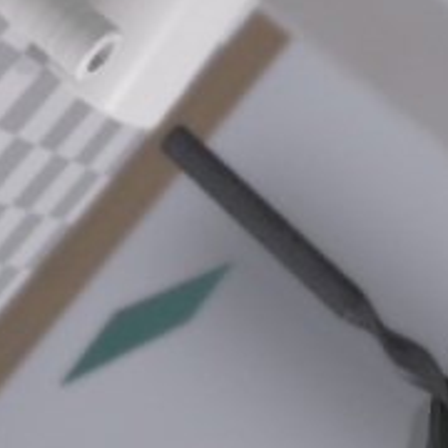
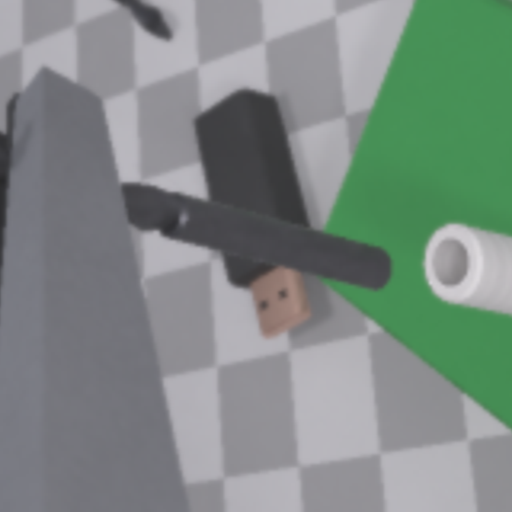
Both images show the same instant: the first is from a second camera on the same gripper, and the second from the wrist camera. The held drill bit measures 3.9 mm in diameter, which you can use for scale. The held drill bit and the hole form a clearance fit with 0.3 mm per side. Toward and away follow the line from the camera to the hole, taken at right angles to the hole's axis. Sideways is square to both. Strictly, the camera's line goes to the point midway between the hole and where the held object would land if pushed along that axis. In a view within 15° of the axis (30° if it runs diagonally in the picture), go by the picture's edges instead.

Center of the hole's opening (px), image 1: [101, 56]
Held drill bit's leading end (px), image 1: [169, 135]
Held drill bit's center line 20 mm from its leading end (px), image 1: [302, 259]
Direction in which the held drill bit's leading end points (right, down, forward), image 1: [-0.75, -0.64, 0.18]
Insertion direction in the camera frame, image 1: [-0.78, -0.60, 0.19]
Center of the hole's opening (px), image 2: [450, 262]
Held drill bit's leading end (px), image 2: [378, 269]
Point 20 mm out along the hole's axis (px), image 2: [306, 230]
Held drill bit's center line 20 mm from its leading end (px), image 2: [230, 230]
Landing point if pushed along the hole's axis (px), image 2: [468, 288]
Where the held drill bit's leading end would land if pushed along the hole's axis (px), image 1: [85, 64]
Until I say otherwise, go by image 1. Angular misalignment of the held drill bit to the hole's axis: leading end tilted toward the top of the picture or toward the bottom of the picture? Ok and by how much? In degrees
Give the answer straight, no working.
3.0° up
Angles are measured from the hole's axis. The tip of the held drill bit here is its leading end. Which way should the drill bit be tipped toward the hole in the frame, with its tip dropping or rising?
dropping
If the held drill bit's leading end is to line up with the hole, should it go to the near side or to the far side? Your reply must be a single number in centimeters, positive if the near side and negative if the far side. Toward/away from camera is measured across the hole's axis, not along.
-0.3
